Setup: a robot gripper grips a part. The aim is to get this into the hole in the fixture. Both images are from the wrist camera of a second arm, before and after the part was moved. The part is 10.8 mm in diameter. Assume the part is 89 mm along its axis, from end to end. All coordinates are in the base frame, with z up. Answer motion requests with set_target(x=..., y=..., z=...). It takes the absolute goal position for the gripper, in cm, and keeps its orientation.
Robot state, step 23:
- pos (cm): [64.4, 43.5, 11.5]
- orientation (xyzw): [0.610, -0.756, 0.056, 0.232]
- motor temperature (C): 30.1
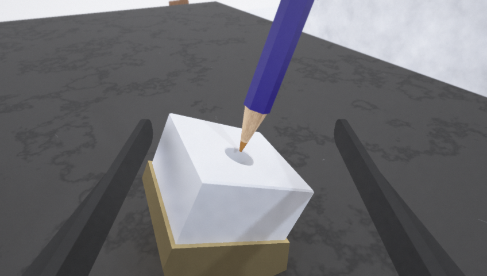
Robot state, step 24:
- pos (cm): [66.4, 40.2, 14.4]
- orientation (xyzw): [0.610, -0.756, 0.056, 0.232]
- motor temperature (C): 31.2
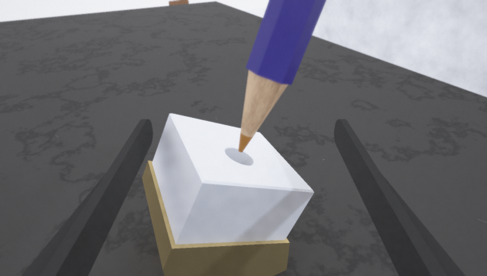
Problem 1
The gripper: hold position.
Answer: set_target(x=66.4, y=40.2, z=14.4)
